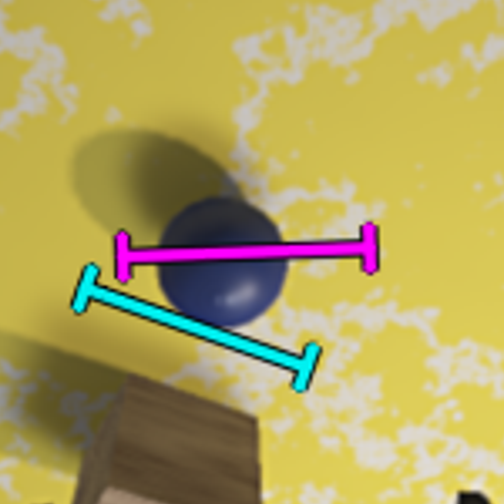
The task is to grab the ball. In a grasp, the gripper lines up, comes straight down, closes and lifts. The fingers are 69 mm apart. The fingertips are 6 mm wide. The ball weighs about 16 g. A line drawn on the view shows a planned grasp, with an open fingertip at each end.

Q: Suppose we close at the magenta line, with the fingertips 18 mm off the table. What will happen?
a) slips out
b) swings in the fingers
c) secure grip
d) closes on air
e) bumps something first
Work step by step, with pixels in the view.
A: Open fingertips: (122, 256) and (369, 248)
Way in: clear.
The fingers overlap it by 19 mm from their tips.
Width at the pads: 36 mm
Once gripped, the pads press on it head-on.
Weight: about 16 g
Center of mass: (221, 262), 3 mm horizontally from the middle of where it's gripped
The pads can hold that.
Answer: c
